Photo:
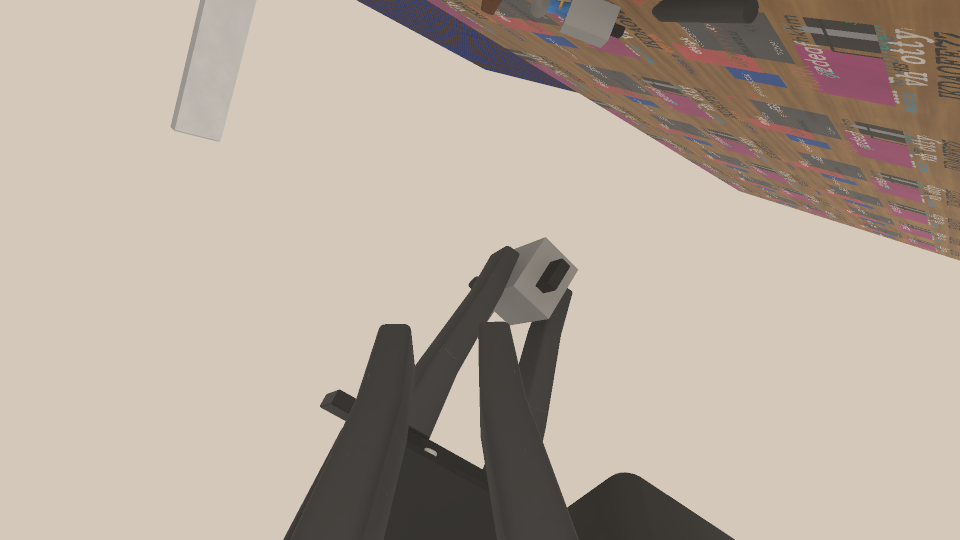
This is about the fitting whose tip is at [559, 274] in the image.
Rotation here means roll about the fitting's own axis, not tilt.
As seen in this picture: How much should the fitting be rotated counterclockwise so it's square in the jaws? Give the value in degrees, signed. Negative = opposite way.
8

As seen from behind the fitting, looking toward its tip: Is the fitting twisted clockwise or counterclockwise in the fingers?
Counterclockwise

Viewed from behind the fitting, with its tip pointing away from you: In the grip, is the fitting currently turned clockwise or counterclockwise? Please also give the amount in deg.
Counterclockwise, 8°

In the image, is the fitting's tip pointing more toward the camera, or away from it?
Toward

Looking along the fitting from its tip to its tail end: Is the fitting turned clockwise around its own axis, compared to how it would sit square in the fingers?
Yes
